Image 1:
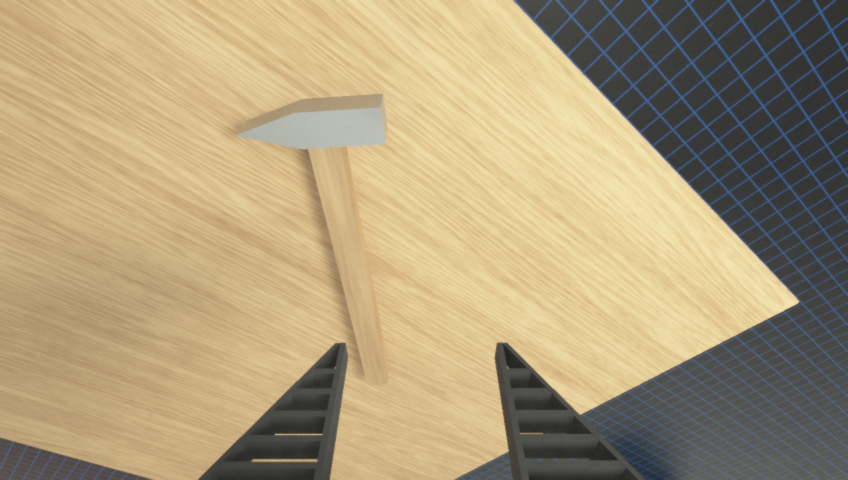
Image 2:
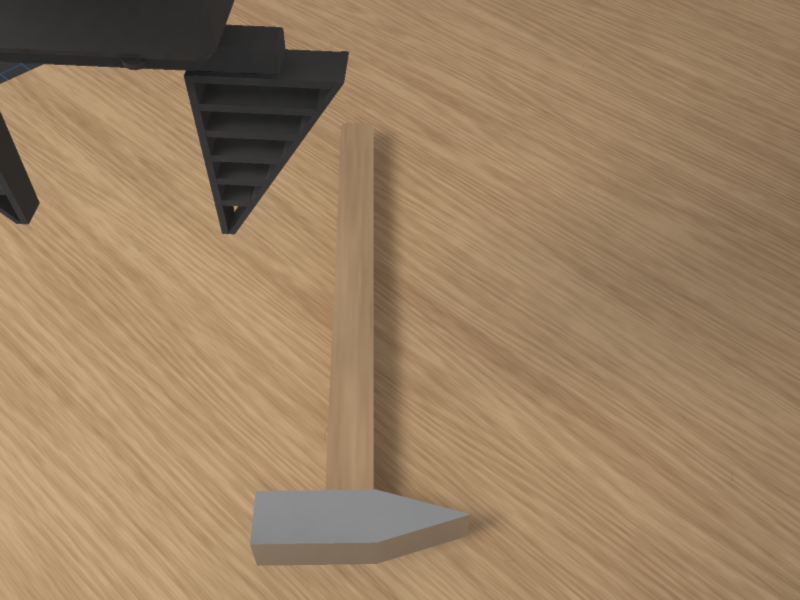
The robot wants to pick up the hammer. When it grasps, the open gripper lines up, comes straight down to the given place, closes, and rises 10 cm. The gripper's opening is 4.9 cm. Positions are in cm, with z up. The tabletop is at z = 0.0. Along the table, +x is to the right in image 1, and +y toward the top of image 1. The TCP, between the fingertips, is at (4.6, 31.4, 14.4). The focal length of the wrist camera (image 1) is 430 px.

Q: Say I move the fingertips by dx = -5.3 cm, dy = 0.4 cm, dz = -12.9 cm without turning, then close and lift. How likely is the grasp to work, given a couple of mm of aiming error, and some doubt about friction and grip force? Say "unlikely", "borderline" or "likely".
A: borderline
